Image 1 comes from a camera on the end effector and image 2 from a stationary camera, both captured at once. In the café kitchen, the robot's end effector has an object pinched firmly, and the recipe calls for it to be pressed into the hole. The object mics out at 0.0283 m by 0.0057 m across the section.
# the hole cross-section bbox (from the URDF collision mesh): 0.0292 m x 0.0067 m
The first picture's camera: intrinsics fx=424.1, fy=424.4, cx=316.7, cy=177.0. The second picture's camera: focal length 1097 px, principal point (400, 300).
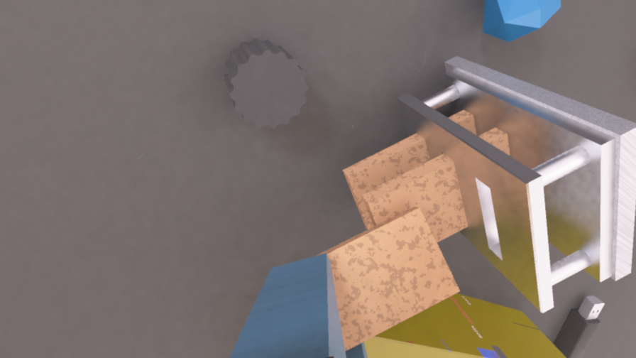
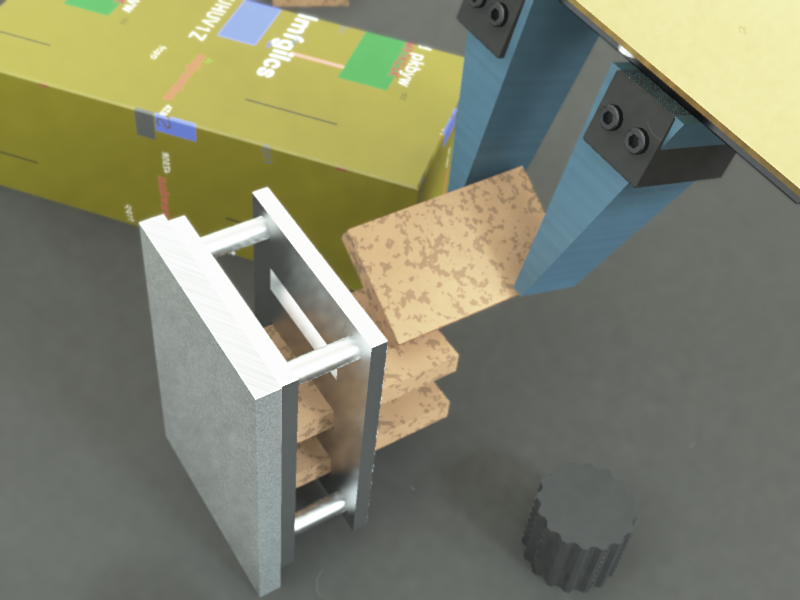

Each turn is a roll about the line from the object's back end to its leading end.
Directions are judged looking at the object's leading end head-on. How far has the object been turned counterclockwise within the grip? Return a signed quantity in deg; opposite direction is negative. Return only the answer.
-31
